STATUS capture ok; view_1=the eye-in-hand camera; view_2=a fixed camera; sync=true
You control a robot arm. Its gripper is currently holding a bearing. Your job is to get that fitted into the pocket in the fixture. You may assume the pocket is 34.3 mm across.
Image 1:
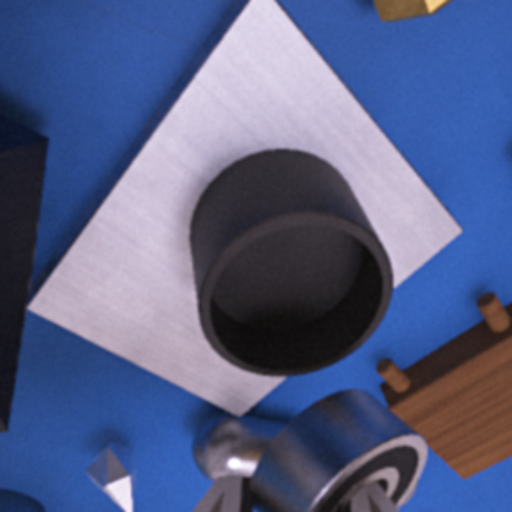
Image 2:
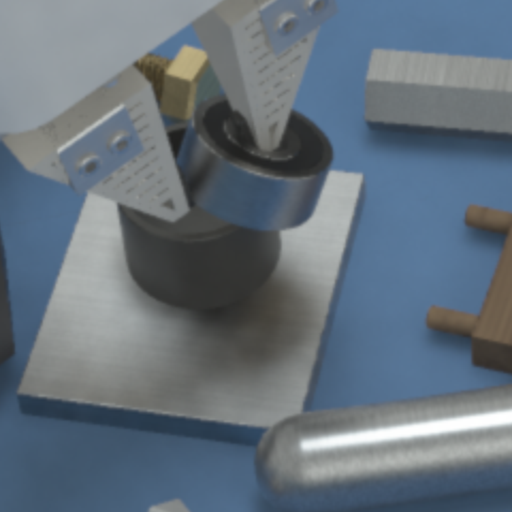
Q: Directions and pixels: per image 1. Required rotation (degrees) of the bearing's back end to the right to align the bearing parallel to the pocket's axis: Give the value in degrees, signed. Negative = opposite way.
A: -26

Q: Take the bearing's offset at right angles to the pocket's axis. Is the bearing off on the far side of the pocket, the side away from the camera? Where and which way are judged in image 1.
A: Yes

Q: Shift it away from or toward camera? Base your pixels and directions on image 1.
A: Toward
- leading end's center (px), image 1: (316, 456)
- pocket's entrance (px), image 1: (297, 306)
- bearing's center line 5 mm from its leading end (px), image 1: (332, 471)
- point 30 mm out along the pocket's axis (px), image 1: (334, 422)
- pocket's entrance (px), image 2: (194, 179)
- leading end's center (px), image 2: (245, 186)
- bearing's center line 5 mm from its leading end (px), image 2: (251, 168)
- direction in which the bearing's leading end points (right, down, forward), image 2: [-0.30, 0.83, 0.47]
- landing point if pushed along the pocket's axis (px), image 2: (251, 239)
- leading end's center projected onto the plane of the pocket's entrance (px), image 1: (298, 391)

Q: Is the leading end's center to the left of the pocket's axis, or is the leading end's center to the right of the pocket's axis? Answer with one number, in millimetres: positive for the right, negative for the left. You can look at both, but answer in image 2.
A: 11.7
